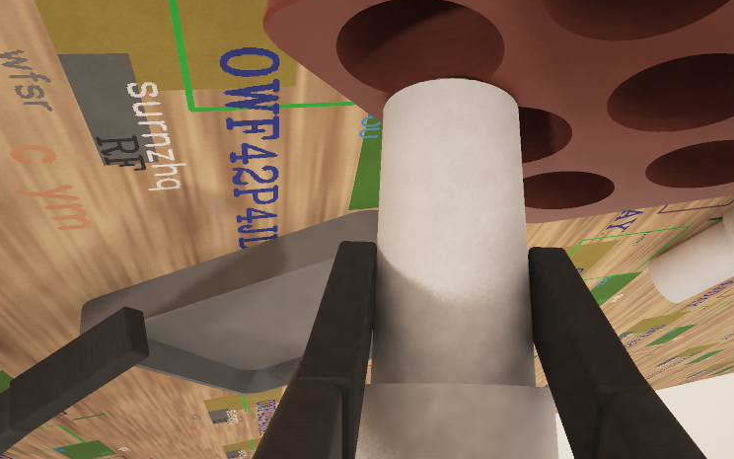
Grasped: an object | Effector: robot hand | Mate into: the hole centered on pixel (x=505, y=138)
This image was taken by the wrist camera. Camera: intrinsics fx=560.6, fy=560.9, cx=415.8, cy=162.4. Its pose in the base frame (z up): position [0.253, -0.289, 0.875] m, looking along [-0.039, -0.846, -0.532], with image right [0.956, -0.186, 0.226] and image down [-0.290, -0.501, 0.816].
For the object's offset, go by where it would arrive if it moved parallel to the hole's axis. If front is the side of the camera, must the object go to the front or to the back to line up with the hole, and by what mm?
To the back, 13 mm.
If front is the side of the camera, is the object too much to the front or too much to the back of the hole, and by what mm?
Too much to the front, 13 mm.
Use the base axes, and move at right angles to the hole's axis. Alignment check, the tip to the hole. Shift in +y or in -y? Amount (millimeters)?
-y, 14 mm
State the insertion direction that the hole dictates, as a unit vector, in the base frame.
[0.27, 0.11, -0.96]
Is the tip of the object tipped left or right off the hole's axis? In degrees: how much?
0 degrees
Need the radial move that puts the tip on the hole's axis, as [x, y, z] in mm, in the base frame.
[10.1, -14.2, 1.3]
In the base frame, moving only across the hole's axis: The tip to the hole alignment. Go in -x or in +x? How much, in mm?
+x, 10 mm
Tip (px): (450, 110)
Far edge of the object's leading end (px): (453, 137)
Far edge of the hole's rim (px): (503, 164)
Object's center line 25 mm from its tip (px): (451, 234)
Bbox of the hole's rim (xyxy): [441, 106, 572, 164]
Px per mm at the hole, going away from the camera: 2.1
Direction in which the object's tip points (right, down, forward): [0.02, -0.91, 0.41]
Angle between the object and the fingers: 51 degrees
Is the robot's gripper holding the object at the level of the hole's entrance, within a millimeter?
Yes
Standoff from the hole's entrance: 0 mm
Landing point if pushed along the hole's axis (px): (450, 109)
